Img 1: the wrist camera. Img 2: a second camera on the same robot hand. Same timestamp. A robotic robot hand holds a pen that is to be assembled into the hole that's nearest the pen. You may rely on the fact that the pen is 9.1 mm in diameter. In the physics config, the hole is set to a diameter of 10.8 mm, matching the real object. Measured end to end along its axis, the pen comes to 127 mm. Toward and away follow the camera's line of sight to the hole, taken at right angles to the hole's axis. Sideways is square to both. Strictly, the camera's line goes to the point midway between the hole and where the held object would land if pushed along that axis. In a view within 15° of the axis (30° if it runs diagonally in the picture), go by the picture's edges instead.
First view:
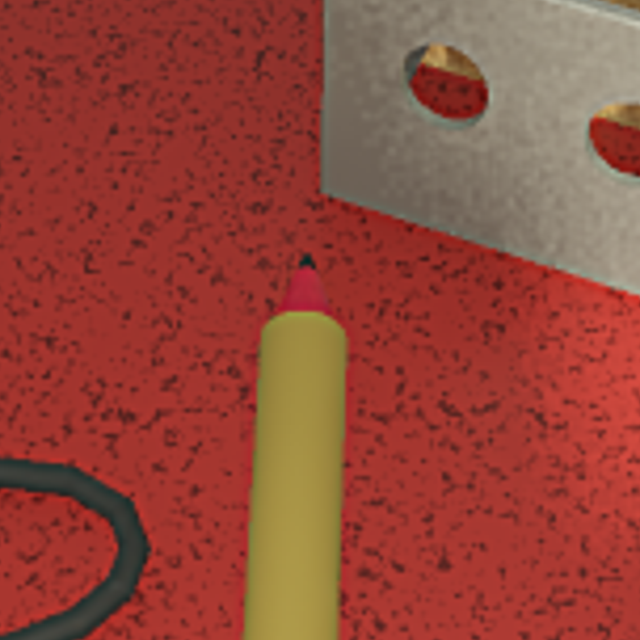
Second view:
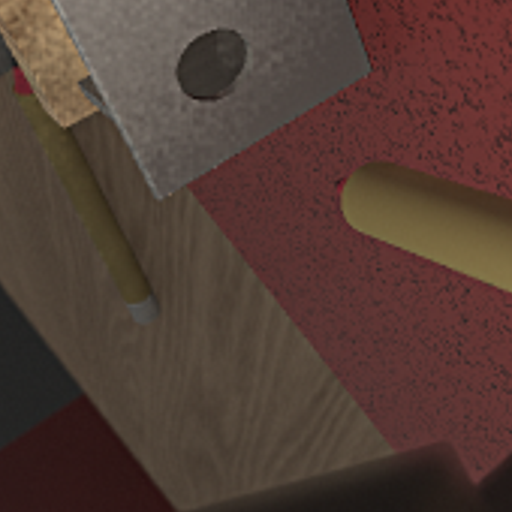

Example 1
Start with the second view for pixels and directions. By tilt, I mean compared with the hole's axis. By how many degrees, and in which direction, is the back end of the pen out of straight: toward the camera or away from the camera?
19°, toward the camera

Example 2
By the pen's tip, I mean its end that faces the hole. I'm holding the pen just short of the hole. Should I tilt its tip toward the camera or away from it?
Toward the camera.

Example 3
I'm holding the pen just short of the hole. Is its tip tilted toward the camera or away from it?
Away from the camera.

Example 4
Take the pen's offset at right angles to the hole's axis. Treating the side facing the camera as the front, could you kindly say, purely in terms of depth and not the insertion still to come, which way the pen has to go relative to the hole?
Toward the front

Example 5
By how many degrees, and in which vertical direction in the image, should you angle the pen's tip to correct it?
8° up

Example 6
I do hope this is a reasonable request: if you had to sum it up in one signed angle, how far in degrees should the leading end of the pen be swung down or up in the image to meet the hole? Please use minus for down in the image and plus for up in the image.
+8°

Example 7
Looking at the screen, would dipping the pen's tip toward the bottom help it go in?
No

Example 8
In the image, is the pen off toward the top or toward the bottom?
Bottom
